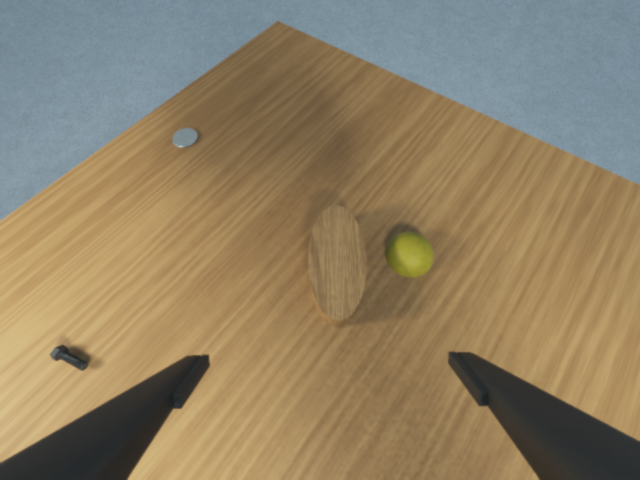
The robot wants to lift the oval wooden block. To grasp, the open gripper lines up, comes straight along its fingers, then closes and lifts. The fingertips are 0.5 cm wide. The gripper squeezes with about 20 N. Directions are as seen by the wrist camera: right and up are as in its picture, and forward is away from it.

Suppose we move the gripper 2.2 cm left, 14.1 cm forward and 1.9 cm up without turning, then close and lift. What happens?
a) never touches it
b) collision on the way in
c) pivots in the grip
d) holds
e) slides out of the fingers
b

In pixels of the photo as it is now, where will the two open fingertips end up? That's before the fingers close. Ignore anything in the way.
(244, 267) and (347, 266)

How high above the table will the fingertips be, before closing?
1.0 cm

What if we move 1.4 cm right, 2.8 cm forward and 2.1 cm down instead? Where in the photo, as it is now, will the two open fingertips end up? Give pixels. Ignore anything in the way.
(264, 384) and (454, 382)

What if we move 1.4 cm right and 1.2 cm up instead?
(249, 324) and (487, 320)

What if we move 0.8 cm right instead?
(233, 360) and (471, 357)

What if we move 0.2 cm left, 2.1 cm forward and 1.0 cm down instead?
(223, 365) and (422, 363)

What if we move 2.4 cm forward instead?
(229, 338) and (424, 335)

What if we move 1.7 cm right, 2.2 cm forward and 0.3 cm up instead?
(269, 331) and (467, 329)

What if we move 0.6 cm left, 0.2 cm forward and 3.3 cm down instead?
(195, 450) and (428, 449)
